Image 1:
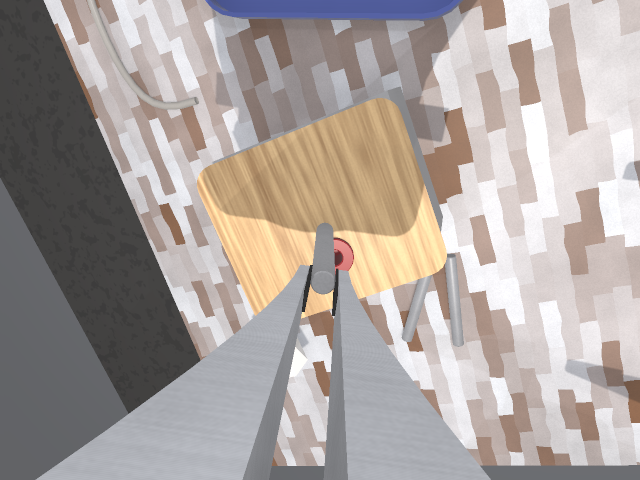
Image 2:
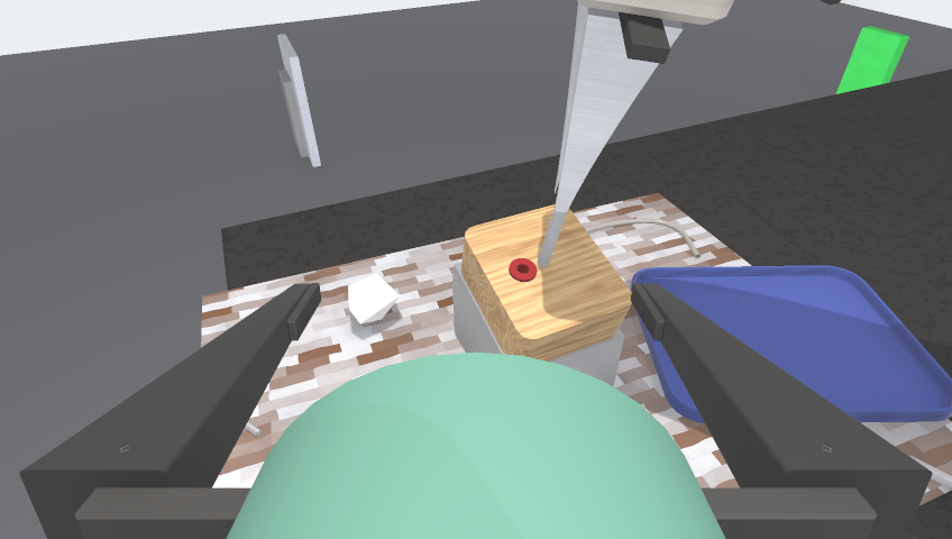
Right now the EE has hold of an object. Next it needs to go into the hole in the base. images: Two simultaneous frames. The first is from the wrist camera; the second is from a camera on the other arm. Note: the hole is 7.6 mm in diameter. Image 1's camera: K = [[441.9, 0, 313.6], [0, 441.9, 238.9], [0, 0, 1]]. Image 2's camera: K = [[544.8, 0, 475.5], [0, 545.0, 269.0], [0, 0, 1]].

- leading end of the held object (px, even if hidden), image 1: (324, 230)
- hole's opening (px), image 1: (334, 258)
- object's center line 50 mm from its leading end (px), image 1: (323, 266)
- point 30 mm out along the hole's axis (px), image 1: (332, 282)
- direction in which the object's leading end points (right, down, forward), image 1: [0.03, -0.25, 0.97]
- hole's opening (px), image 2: (523, 268)
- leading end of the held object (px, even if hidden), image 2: (542, 262)
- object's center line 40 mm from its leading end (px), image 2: (557, 220)
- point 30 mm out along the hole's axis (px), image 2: (531, 236)
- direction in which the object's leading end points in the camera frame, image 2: [-0.11, 0.59, 0.80]
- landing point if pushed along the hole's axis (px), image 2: (542, 263)
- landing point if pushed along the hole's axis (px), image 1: (324, 229)

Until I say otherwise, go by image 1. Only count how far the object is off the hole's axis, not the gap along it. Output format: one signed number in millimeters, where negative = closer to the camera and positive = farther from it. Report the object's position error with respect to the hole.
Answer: -12.5

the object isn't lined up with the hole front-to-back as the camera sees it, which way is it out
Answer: forward, toward the camera

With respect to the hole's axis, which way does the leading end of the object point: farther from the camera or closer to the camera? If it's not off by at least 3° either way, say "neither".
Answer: neither

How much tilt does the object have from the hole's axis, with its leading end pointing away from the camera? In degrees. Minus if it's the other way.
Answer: 1

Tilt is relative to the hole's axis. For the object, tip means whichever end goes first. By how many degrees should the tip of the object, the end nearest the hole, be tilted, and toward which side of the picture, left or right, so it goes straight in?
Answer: 2° to the right

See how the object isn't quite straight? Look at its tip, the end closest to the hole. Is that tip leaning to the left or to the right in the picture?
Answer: Left

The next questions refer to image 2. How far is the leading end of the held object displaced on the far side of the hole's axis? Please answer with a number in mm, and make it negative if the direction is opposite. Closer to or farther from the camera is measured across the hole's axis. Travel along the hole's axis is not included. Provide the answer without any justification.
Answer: 7.9
